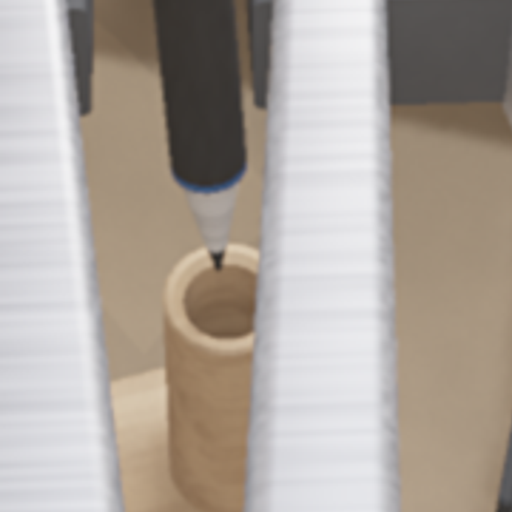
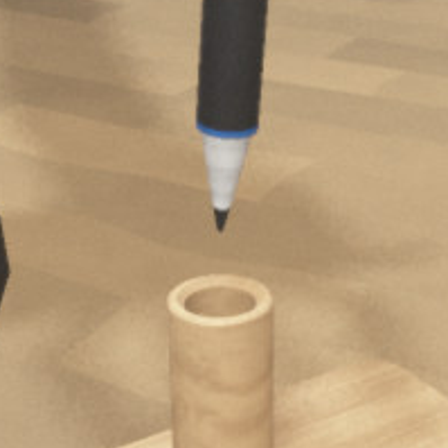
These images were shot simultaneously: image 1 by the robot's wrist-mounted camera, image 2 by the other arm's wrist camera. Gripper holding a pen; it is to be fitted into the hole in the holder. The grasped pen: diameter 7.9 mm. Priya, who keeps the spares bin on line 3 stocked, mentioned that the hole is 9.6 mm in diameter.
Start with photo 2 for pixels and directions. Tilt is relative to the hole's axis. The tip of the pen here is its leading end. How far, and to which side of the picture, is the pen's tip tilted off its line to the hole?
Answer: 4° to the left
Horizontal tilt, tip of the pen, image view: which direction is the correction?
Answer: Right
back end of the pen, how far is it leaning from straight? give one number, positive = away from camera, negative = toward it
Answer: -4°
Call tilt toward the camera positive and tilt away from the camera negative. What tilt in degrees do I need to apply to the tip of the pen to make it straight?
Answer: +4°
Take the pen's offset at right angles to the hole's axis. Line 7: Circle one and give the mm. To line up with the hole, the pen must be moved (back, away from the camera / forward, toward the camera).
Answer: Forward, toward the camera, 2.9 mm
